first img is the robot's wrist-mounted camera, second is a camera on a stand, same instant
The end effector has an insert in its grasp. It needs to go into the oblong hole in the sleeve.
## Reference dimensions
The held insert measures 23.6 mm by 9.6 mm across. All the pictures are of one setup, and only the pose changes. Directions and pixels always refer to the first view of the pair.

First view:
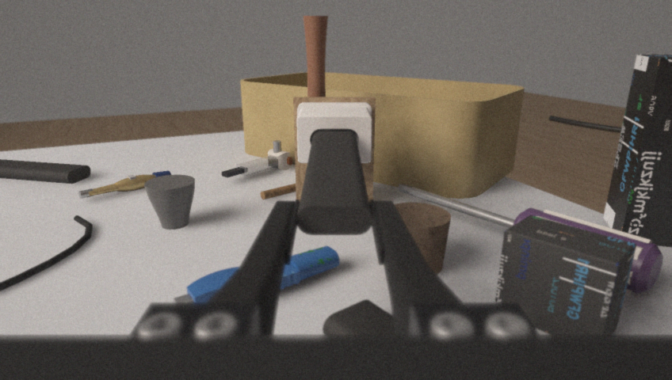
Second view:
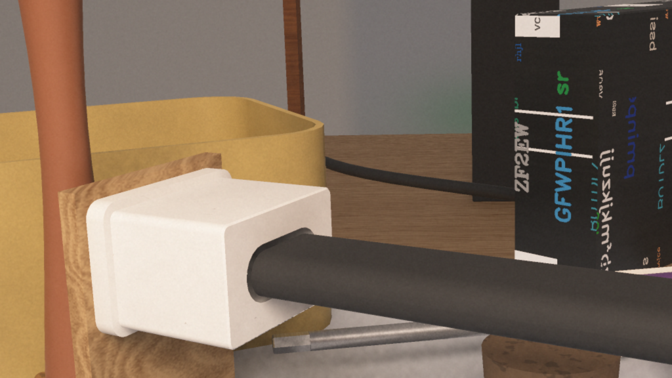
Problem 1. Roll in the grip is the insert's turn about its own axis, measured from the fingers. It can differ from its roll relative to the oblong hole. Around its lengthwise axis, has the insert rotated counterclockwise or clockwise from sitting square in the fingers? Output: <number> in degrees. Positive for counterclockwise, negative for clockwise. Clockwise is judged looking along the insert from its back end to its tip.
0.0
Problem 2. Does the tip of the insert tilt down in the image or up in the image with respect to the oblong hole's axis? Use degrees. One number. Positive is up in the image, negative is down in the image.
0.0
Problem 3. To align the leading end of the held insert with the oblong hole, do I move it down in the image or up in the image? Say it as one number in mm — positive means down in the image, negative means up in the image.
0.0
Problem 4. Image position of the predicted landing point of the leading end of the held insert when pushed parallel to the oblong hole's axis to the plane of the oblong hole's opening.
(334, 140)
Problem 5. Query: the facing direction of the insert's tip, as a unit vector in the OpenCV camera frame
[0.00, -0.33, 0.94]

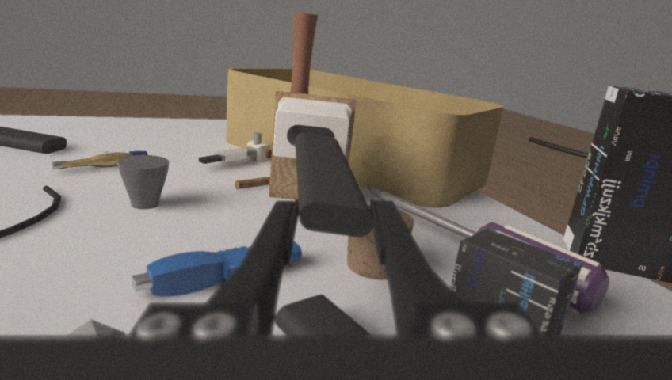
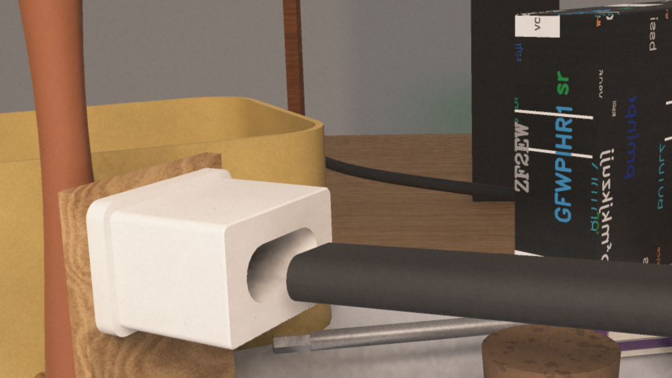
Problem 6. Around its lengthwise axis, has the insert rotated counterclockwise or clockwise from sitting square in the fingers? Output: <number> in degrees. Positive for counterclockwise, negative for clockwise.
-10.7
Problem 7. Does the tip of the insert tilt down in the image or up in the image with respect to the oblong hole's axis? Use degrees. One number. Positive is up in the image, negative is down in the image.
-1.0
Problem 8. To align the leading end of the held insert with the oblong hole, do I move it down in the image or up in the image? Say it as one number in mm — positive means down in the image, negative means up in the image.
-2.3
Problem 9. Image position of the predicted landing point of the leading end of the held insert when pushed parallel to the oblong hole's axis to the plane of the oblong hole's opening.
(317, 141)
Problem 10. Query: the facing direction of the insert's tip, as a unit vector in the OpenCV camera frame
[-0.09, -0.31, 0.95]

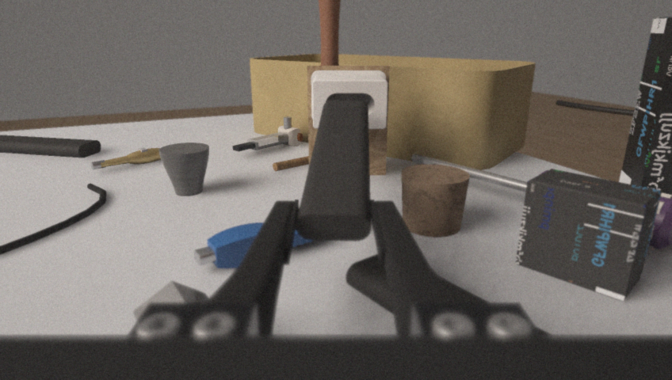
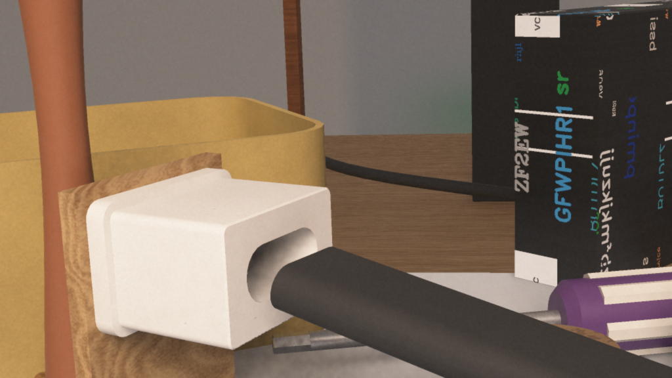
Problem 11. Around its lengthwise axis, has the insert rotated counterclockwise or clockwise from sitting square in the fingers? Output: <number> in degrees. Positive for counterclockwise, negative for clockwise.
0.3
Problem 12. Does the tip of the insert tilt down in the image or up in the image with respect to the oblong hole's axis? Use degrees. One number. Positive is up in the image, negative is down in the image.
10.0
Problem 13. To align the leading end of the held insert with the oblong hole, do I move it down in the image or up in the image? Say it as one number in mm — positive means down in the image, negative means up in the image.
-1.2
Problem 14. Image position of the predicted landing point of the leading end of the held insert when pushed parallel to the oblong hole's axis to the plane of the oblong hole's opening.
(345, 107)
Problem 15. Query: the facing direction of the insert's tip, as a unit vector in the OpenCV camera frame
[0.06, -0.49, 0.87]

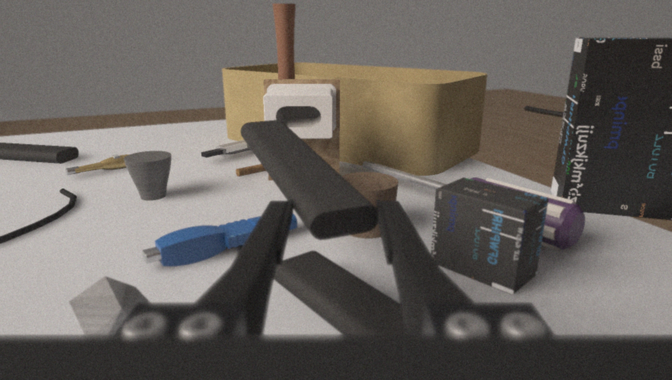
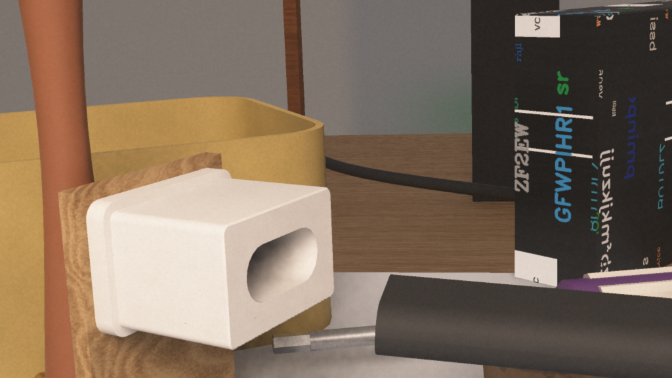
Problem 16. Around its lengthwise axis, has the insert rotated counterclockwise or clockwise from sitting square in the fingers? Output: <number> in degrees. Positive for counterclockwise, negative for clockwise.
-0.8
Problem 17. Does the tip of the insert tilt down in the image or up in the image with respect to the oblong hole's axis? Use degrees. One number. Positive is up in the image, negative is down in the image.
4.1
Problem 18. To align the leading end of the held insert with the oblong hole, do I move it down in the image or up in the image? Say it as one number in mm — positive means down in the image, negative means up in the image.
-0.9
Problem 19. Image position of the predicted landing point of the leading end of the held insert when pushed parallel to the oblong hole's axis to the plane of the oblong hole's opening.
(271, 118)
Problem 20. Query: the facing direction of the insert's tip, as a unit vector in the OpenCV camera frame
[-0.37, -0.37, 0.85]

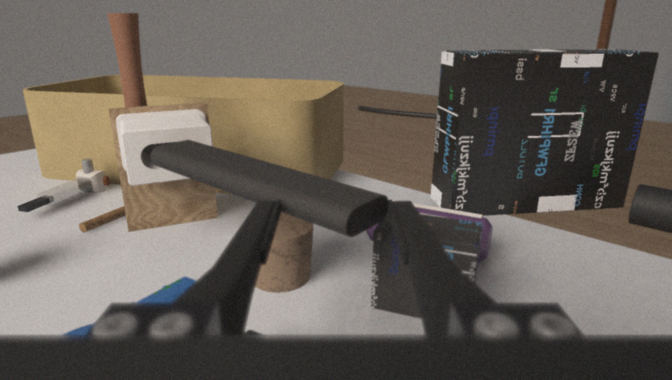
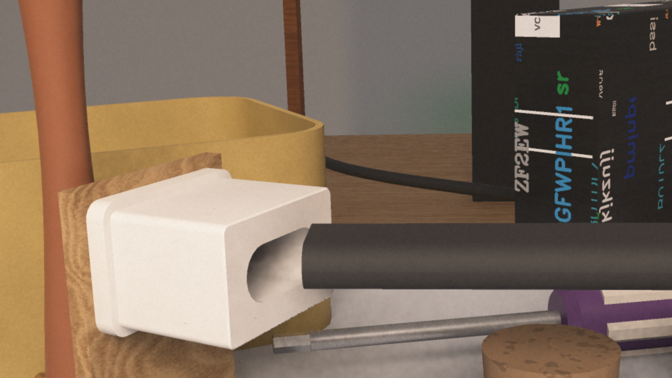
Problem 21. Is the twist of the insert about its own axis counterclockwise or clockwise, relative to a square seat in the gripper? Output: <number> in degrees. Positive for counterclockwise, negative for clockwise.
-0.9
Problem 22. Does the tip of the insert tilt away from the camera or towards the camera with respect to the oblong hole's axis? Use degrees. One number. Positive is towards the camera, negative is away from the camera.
8.4
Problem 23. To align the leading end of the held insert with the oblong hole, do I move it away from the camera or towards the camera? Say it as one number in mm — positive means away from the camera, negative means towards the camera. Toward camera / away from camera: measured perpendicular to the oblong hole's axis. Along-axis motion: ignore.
1.8
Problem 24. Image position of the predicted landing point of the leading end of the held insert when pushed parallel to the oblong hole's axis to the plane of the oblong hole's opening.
(172, 150)
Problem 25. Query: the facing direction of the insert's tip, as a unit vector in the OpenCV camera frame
[-0.77, -0.23, 0.59]

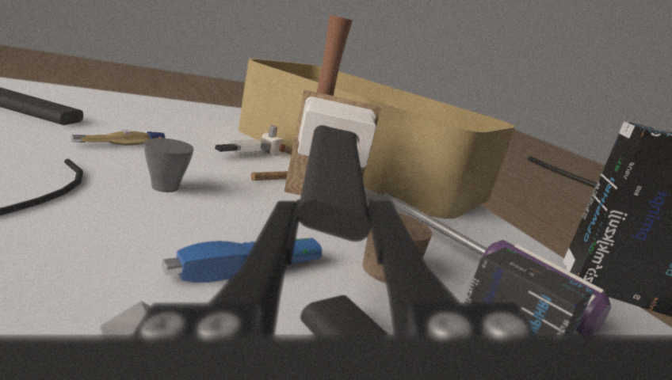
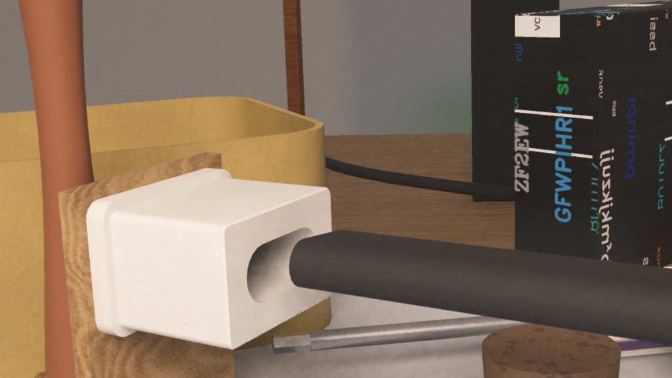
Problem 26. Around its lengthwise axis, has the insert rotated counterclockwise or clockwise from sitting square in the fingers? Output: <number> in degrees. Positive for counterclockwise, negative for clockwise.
-18.6
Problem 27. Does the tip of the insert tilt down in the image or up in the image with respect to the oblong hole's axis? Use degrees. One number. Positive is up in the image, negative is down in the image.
0.0
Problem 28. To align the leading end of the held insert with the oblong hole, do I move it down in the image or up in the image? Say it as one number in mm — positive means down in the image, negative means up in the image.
3.4
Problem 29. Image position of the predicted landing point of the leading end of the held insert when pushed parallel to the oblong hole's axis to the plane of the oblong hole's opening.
(334, 133)
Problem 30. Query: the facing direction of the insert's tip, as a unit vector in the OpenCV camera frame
[0.00, -0.34, 0.94]
